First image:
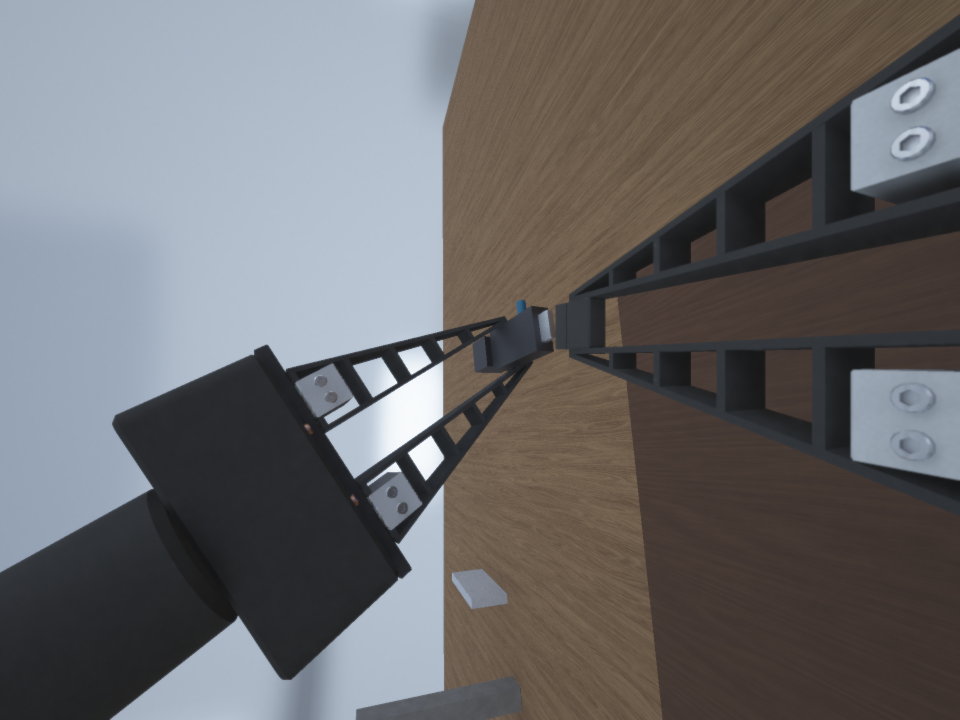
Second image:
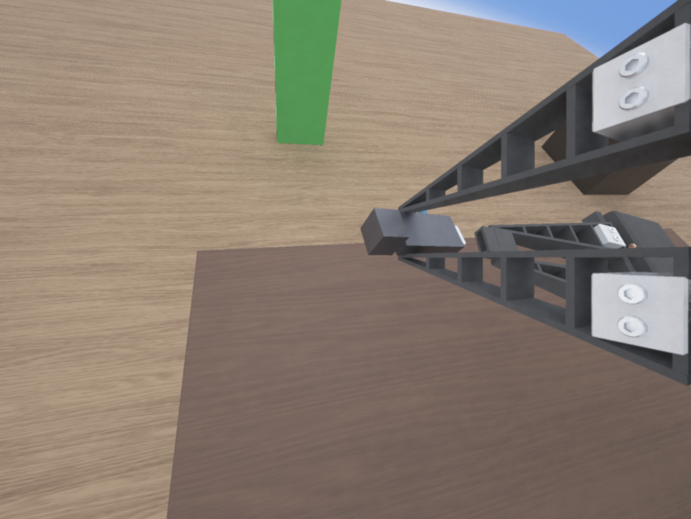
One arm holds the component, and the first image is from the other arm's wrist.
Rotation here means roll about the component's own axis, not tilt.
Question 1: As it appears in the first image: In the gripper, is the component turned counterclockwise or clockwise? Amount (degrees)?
30.8° clockwise
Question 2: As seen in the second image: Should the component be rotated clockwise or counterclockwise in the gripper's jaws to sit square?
Clockwise
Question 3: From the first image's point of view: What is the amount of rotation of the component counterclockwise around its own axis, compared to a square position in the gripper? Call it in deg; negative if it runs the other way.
-30.8
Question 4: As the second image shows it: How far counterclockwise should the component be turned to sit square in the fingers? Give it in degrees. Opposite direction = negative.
-30.8
